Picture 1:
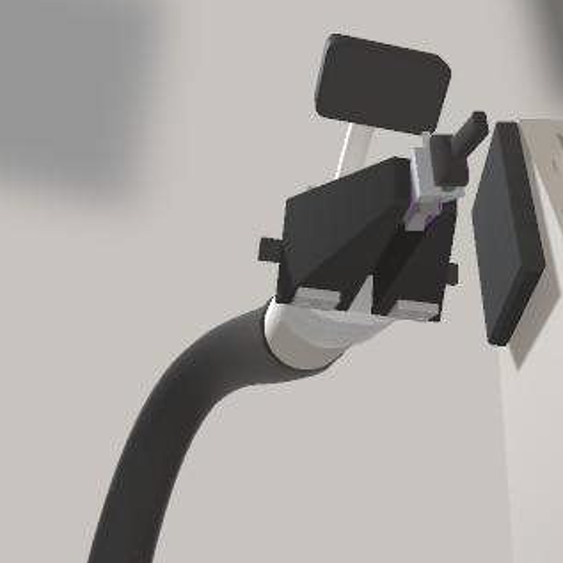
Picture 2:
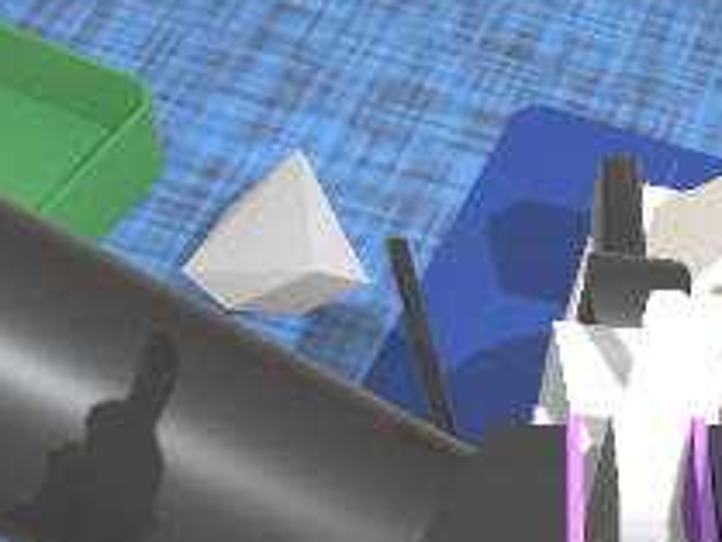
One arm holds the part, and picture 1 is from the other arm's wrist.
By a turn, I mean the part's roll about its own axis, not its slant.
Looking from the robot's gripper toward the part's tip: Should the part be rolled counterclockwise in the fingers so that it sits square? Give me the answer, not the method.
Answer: Yes
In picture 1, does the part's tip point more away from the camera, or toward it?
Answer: Toward
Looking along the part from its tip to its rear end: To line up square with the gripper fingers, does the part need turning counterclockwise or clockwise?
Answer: Clockwise
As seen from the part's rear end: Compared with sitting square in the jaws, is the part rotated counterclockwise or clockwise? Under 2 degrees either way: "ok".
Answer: Clockwise
